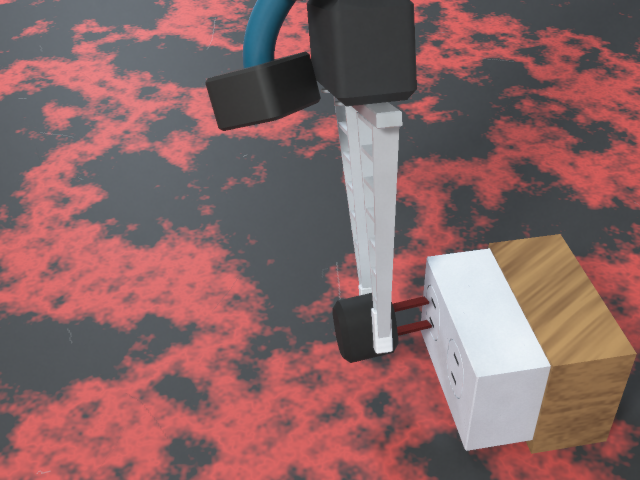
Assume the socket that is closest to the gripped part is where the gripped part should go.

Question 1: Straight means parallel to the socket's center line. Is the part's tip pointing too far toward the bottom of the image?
No

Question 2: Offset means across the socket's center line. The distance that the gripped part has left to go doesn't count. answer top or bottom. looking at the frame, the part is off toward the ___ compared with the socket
top
